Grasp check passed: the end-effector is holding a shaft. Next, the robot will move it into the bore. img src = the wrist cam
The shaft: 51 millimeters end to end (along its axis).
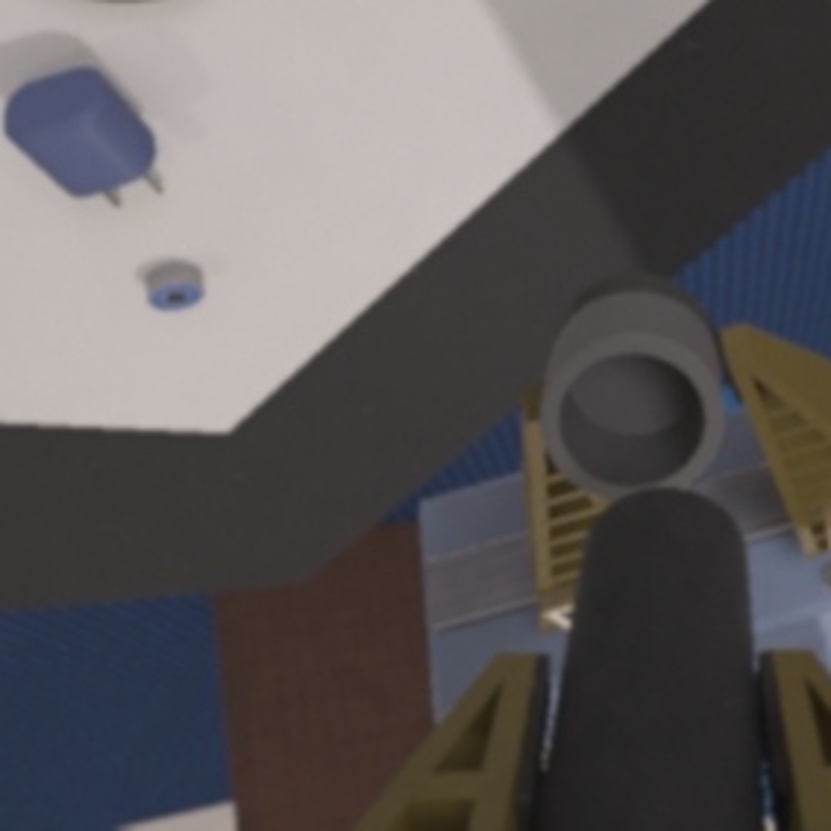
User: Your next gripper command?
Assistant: Move the shaft 4.3 mm to the left and 4.8 mm toward the viewer. Then push it straight in.
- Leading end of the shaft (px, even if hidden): [664, 556]
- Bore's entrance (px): [632, 421]
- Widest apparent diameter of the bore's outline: 147 px
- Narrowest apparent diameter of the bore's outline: 133 px
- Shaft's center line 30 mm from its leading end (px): [655, 758]
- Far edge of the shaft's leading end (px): [663, 620]
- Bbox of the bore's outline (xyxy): [558, 353, 705, 486]
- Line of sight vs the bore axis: 28 degrees
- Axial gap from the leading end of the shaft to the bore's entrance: 22.6 mm
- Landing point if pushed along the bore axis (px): [664, 453]
